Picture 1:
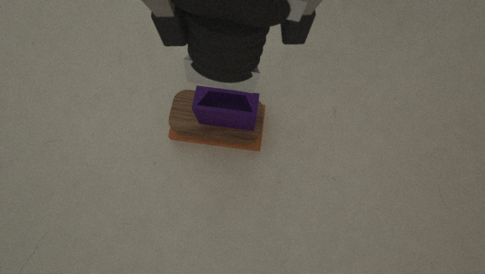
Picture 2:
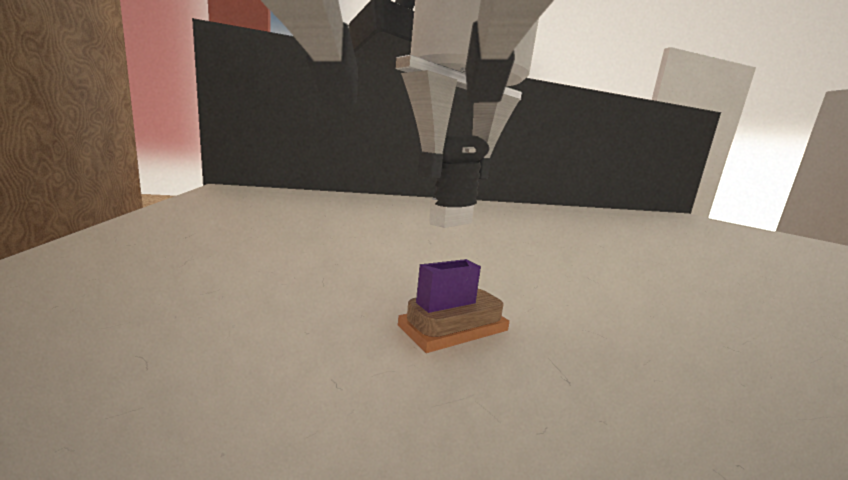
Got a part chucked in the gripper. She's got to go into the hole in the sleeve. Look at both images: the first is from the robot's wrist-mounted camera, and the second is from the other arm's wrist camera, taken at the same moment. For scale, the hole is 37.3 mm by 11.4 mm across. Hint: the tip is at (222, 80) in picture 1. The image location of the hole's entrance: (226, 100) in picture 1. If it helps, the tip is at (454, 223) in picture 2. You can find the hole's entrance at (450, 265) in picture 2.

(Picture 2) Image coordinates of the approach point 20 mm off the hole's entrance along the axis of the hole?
(454, 238)
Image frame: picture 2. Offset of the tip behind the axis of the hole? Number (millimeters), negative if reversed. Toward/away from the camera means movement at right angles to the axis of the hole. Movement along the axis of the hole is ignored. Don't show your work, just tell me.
+1.8
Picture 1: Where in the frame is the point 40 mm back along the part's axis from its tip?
(227, 19)
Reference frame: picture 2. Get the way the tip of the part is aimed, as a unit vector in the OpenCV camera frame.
[-0.05, 0.93, 0.37]
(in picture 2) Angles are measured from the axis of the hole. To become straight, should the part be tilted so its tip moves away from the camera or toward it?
It should be tilted so its tip moves toward the camera.
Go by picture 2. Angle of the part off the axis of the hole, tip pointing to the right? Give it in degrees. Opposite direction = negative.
+2.1
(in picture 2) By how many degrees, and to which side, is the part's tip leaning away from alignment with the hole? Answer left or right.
2.1 degrees, right
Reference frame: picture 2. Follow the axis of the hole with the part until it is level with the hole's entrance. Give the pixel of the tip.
(449, 264)
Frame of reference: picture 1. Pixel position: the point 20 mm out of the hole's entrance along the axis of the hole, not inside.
(224, 85)
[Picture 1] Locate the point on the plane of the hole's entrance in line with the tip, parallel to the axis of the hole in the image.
(225, 103)
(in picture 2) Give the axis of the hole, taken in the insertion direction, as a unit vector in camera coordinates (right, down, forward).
[-0.10, 0.96, 0.25]
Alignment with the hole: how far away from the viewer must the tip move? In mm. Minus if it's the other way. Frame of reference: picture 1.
+2.2
